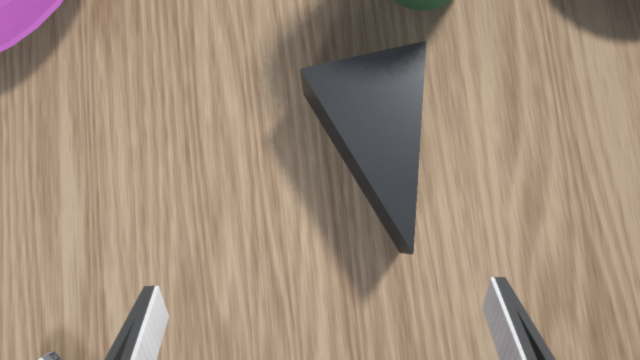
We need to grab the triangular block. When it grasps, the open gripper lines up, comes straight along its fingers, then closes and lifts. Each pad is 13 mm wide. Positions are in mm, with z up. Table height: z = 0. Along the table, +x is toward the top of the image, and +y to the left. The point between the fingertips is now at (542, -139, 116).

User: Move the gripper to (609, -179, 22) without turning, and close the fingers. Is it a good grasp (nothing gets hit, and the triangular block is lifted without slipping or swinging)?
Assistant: Yes.

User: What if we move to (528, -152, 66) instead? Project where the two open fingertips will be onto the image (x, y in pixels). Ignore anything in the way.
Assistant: (243, 324) and (477, 318)
